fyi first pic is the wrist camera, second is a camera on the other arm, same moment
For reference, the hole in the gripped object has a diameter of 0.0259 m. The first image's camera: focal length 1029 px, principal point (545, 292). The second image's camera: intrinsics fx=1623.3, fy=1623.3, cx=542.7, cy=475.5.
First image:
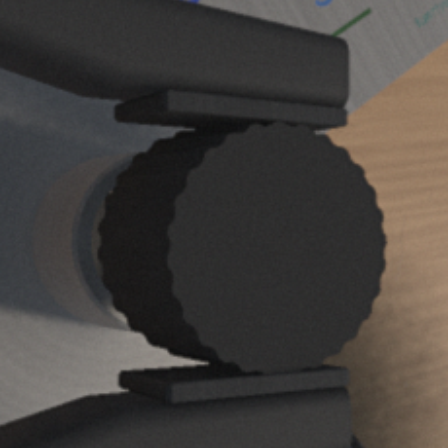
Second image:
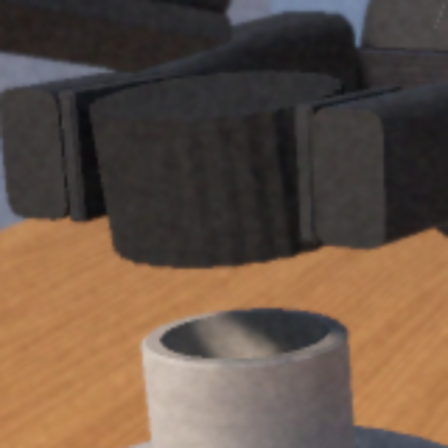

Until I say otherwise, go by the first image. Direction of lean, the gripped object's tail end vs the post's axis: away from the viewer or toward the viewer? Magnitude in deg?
away, 4°
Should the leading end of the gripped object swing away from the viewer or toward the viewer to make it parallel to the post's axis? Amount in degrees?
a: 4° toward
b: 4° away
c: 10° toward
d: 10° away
b
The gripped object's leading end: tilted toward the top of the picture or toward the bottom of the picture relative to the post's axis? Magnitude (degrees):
up, 1°
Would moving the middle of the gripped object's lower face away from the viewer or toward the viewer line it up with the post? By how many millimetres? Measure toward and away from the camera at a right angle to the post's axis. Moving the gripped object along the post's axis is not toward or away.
0.0 mm
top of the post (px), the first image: (169, 243)
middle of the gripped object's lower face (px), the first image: (212, 245)
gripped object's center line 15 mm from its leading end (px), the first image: (278, 249)
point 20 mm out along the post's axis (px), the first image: (240, 245)
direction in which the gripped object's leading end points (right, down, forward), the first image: [-0.74, -0.07, 0.67]
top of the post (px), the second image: (245, 334)
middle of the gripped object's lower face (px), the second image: (236, 233)
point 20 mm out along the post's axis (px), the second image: (232, 172)
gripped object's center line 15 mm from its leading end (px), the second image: (219, 109)
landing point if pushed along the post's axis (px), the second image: (245, 334)
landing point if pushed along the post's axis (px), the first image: (169, 243)
